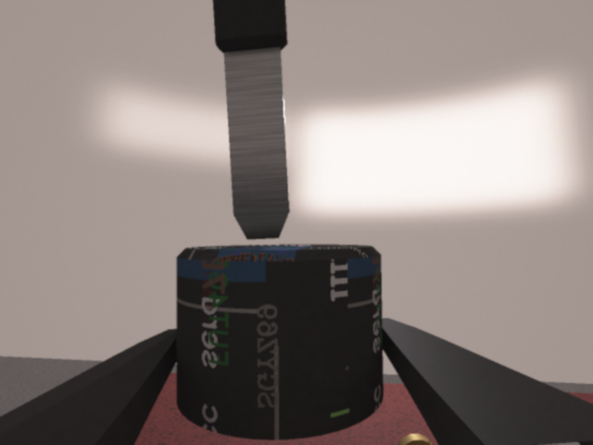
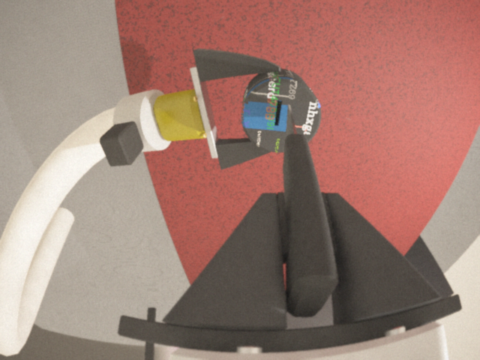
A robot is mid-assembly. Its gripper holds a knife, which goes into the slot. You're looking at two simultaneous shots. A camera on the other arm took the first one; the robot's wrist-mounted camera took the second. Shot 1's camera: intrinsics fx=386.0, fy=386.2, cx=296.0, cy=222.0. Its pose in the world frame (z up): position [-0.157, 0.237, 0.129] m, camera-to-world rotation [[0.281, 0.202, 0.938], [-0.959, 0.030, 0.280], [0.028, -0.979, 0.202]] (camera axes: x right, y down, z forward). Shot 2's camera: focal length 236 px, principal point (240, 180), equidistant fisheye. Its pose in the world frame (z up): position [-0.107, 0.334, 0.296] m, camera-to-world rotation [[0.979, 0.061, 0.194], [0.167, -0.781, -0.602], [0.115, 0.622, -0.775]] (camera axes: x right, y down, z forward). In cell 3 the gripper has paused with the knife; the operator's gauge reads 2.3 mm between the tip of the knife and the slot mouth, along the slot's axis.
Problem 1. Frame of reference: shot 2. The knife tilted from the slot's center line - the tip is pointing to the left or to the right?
right
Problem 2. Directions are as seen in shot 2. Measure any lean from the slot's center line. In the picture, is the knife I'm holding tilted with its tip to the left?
No
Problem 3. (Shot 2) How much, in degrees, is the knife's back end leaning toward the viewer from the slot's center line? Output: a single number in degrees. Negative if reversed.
3.3
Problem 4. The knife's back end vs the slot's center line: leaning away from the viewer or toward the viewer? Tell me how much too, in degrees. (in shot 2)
toward, 3.3°
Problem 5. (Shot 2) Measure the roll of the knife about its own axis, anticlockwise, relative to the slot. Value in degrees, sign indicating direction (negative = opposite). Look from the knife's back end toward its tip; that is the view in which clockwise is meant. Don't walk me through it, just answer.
4.5
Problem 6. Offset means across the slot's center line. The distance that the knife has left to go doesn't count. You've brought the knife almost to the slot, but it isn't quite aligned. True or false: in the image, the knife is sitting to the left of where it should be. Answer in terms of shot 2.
False
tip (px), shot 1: (263, 239)
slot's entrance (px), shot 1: (263, 247)
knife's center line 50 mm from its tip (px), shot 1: (253, 76)
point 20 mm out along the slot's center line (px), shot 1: (263, 179)
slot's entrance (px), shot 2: (278, 113)
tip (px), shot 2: (287, 113)
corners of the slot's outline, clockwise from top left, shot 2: (277, 100), (282, 101), (278, 125), (274, 125)
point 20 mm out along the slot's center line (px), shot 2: (280, 125)
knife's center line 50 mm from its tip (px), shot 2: (293, 145)
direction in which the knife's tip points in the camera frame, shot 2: [0.12, -0.58, 0.81]
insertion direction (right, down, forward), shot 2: [0.06, -0.61, 0.79]
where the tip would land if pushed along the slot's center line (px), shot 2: (287, 112)
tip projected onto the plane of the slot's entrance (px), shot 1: (263, 246)
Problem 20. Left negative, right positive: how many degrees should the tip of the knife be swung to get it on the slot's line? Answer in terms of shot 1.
-2.9°
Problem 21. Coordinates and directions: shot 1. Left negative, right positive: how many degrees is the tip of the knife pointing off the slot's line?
2.9°
